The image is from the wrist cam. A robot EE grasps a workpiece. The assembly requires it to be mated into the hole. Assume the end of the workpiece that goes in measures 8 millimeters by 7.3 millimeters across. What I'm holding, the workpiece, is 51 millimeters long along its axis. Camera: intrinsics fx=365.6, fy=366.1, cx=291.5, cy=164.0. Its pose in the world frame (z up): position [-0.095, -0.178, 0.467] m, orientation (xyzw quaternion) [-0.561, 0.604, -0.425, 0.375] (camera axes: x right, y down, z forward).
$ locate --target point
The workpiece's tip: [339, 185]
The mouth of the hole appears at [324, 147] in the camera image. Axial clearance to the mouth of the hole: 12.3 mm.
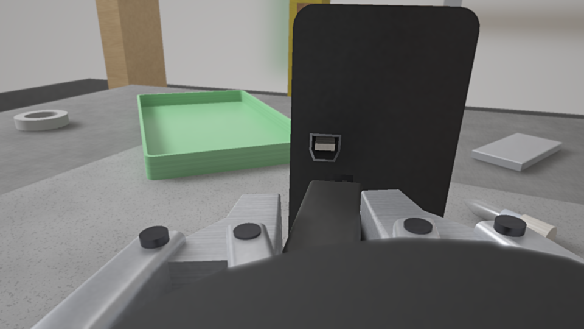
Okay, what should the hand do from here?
Swing the workpiece's back end 7° to the right, pivoting on its tip. Roll it 3° clockwise, as seen from its back end. Shift the workpiece 4.3 mm to the left and 8.0 mm nearer to the camera. Then slide it straight in.

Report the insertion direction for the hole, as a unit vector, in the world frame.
[0.98, -0.18, 0.00]

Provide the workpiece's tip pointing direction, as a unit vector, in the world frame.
[0.96, -0.29, 0.00]

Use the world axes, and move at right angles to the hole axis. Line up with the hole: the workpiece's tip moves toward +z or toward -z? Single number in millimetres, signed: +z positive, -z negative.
7.6

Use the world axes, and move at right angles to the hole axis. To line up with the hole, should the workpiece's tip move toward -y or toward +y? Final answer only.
+y

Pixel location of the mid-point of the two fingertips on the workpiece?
[320, 233]

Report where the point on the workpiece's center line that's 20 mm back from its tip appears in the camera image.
[333, 216]

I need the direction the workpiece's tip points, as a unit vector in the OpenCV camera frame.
[0.21, -0.35, 0.92]

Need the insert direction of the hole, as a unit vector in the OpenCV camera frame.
[0.09, -0.35, 0.93]

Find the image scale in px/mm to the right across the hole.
3.1

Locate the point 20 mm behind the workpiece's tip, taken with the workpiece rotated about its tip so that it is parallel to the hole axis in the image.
[342, 217]

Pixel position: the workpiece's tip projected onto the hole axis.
[324, 160]

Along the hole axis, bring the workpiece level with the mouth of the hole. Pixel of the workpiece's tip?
[338, 170]
